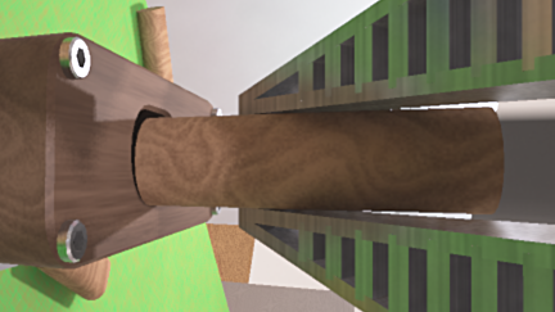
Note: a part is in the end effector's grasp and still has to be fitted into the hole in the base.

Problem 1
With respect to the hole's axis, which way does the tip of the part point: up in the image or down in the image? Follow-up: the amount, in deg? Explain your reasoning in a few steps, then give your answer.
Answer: Tip at [159, 161]
50 mm back along its center line: [388, 160]
If it were straight, that would be at [388, 162]
The difference has a component of 1.6 px up in the image
At about 4.86 px/mm, that's 1.6 / 4.86 = 0.3 mm
Its rear end leans asin(0.3 / 50) = 0° that way
Answer: 0°

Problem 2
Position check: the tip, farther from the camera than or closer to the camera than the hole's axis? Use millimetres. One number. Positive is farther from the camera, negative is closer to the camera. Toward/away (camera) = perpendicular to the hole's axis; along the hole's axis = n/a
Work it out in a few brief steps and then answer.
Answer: Tip at [159, 161], hole at [157, 154]
Gap along the axis ≈ 0.8 mm
Pushed straight in, it lands at [155, 161]
Its miss has a component of 2.0 px closer to the camera
Scale that way ≈ 1.39 px/mm
Offset = 2.0 / 1.39 = 1.4 mm
Answer: -1.4

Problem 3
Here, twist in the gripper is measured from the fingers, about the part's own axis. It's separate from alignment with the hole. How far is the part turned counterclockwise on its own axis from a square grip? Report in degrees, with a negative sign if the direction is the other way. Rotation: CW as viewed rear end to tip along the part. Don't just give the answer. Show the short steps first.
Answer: Across its tip, its midline runs from [159, 119] to [159, 203]
Square in the fingers, that would run from [159, 119] to [159, 203]
So it's rolled about 0°
Answer: 0

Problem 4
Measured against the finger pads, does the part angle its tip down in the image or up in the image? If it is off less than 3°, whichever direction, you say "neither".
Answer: neither

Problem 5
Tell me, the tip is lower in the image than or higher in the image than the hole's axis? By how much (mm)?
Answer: 1.7 mm lower
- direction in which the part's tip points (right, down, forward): [-0.93, 0.01, 0.36]
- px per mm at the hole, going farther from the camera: 1.4
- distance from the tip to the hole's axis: 2.2 mm
